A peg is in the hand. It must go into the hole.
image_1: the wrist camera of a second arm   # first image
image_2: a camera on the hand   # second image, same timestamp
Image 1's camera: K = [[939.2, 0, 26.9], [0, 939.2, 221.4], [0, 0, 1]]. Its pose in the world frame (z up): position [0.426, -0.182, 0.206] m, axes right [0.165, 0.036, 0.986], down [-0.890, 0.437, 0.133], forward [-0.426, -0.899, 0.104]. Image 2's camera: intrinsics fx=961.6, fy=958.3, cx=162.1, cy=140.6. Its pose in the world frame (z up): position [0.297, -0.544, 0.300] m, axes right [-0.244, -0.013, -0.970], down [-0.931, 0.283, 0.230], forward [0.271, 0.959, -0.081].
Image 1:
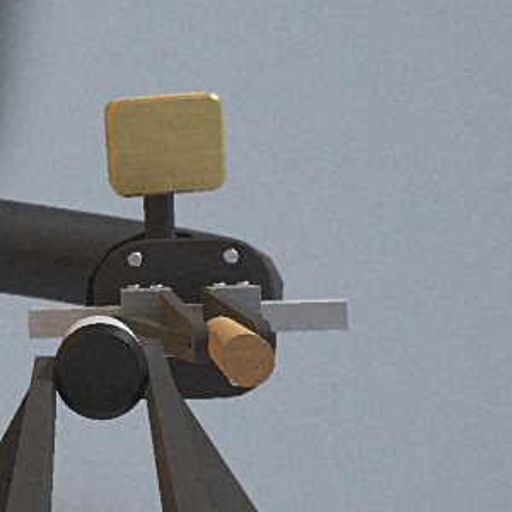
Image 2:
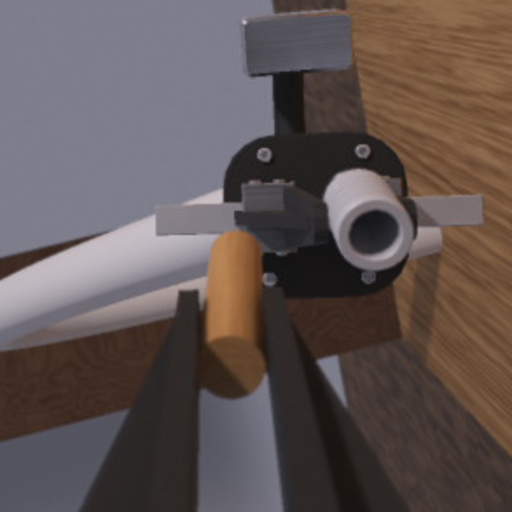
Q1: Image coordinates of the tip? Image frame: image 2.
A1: (235, 254)
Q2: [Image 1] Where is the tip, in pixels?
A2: (247, 360)
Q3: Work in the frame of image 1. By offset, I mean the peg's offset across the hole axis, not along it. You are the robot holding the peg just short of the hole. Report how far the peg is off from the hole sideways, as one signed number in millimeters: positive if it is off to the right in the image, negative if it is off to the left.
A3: +30.3 mm
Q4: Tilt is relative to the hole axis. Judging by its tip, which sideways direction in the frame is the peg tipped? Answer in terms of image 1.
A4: Left
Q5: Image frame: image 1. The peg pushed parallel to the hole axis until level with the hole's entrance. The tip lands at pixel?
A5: (251, 362)
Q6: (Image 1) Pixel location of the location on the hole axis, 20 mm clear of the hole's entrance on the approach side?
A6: (98, 348)
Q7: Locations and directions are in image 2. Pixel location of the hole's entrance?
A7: (375, 235)
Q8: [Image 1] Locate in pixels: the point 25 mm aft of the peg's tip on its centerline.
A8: (234, 348)
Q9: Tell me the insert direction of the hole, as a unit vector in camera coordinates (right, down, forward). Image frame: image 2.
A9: [0.05, -0.22, 0.97]
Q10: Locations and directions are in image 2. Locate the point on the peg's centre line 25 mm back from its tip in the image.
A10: (233, 298)
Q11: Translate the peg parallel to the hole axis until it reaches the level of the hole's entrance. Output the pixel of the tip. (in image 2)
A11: (235, 247)
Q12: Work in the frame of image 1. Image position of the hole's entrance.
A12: (99, 356)
